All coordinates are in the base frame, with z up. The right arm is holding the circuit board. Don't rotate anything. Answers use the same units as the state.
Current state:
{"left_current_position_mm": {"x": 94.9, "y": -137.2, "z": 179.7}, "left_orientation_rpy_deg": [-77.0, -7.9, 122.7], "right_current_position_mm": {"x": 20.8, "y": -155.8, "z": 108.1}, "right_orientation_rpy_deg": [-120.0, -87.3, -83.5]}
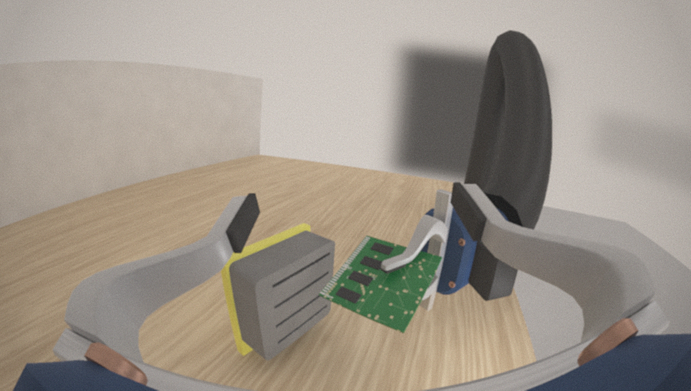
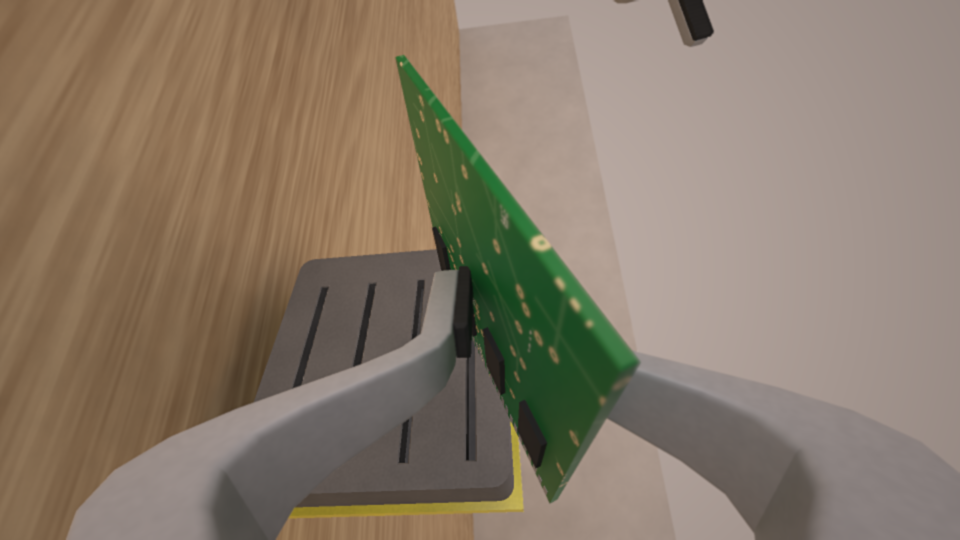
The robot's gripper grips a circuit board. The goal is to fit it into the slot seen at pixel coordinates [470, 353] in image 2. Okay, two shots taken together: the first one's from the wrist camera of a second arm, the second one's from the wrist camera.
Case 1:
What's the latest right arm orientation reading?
[-120.0, -87.3, -83.5]
